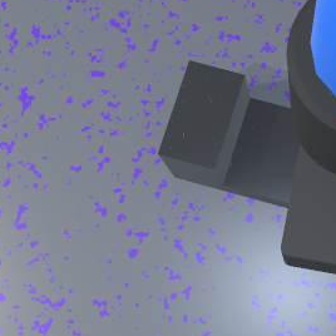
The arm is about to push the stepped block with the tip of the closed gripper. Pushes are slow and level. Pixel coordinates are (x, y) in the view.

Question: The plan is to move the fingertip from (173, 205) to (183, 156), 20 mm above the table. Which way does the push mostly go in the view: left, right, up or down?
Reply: up

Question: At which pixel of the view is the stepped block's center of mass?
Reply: (228, 136)

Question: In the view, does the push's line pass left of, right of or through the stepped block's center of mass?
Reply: Left of it

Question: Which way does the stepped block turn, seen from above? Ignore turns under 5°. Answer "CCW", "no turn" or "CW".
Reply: CW
